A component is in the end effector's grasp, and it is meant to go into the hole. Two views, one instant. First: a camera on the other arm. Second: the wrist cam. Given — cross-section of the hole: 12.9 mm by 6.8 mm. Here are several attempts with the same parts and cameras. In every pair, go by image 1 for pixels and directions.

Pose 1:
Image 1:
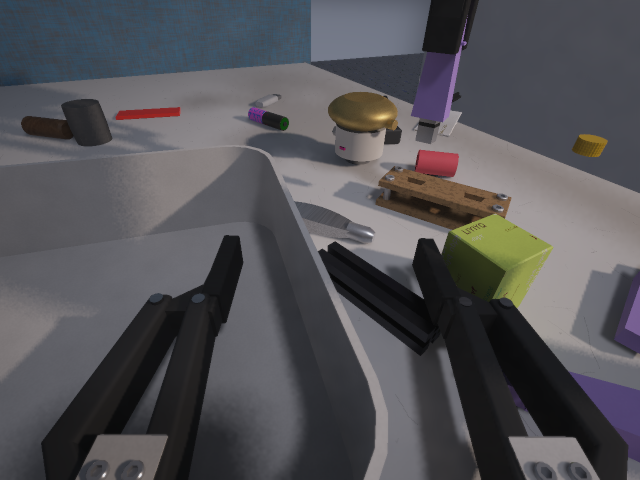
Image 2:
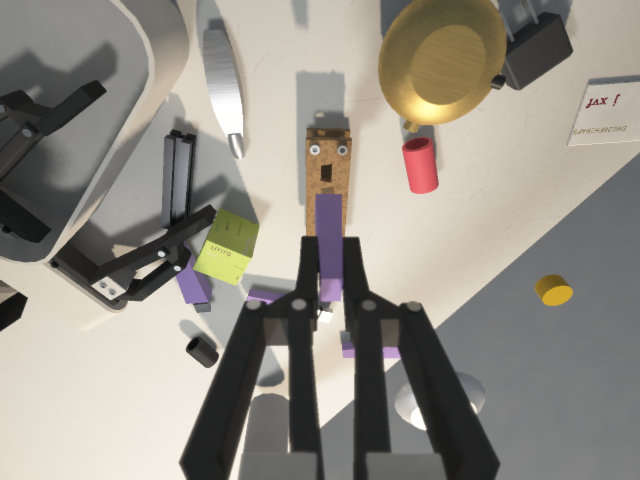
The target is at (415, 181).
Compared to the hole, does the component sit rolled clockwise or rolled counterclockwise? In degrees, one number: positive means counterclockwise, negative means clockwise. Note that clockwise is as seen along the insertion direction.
0
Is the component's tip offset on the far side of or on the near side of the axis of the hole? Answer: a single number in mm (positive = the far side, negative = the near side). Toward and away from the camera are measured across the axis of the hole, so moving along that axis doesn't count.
0
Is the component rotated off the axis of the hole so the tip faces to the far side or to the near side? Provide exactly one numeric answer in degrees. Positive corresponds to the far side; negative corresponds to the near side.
0

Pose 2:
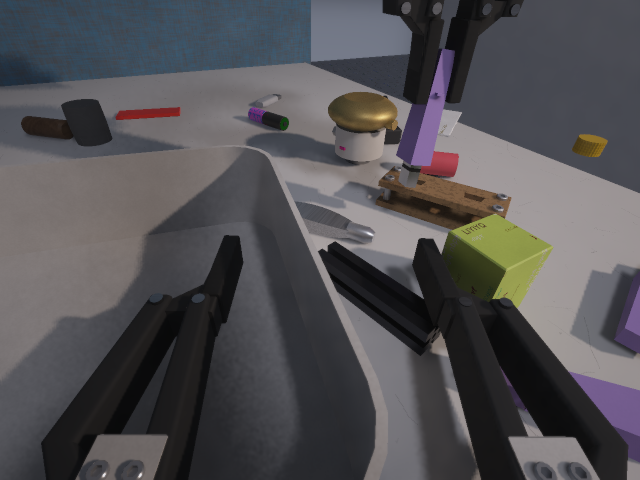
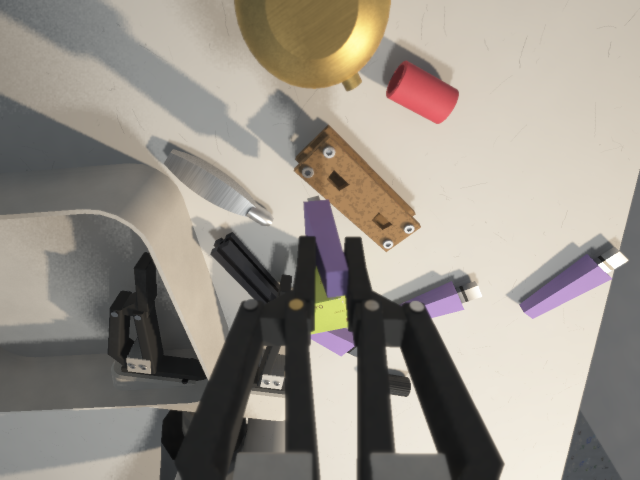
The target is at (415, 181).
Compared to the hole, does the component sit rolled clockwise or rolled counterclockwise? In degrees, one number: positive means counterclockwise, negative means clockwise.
-44
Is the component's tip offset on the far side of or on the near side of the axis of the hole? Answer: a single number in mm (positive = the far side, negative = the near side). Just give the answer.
-18
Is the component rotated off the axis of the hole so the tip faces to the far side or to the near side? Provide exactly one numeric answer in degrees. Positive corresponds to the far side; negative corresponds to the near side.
-10

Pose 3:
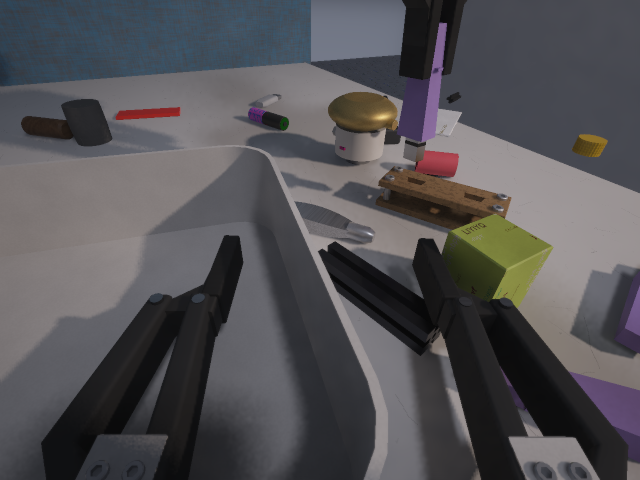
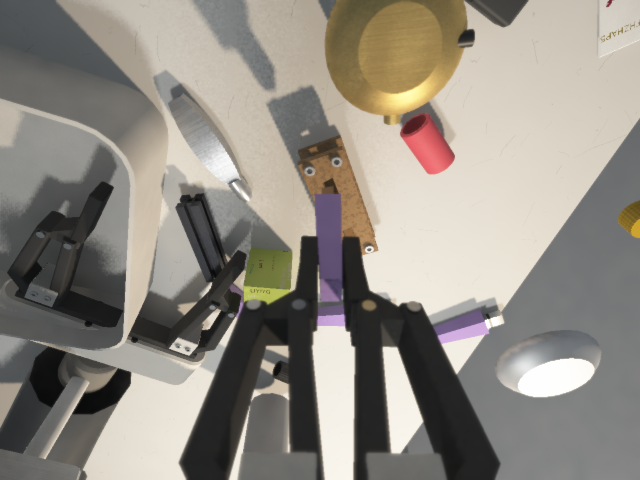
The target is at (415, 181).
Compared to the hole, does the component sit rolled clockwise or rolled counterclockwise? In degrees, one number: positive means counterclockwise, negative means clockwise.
-19
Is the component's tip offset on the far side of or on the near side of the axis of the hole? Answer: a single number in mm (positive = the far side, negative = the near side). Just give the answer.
0
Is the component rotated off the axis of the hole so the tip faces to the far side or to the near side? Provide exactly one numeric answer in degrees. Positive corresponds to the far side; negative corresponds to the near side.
-1

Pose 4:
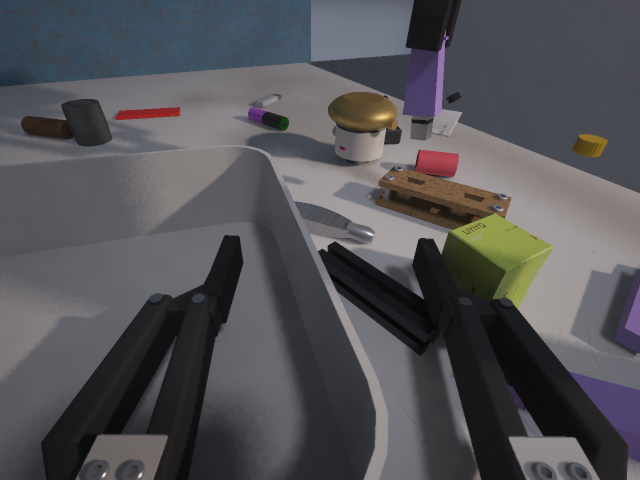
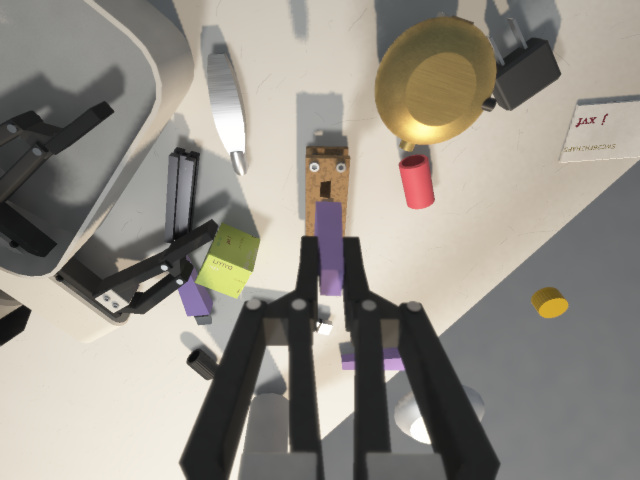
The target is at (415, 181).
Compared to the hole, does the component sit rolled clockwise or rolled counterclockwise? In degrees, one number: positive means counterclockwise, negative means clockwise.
-2
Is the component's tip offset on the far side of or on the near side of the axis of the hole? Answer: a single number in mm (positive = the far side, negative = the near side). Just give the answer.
+1
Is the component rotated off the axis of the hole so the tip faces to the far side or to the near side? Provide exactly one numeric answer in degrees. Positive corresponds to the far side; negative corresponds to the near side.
-2

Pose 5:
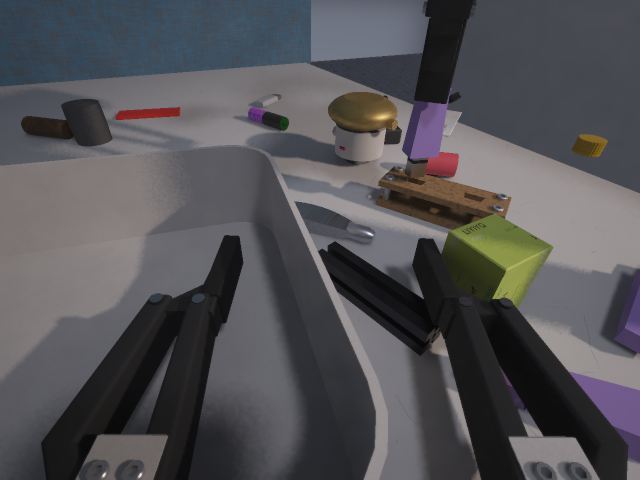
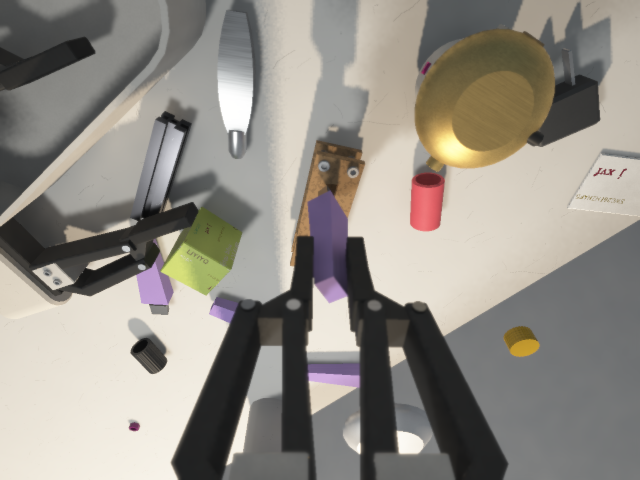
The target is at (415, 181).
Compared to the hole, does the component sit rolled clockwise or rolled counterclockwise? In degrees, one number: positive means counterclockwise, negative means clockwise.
+43
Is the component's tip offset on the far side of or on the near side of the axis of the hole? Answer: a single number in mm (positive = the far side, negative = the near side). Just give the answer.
-2
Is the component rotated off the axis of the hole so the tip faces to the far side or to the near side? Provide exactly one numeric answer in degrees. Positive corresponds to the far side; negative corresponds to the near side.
0

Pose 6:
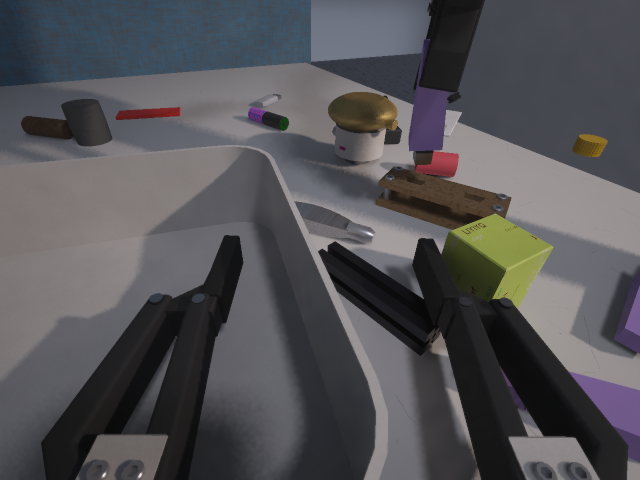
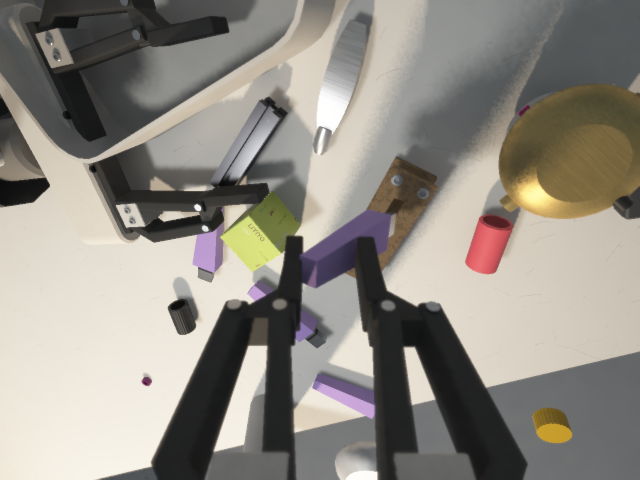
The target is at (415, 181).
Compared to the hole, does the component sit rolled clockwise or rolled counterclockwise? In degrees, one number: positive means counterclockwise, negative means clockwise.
+23
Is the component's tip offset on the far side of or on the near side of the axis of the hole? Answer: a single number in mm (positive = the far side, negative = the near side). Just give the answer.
-1
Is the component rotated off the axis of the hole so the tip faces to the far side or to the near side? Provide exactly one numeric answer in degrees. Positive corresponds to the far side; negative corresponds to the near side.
+22
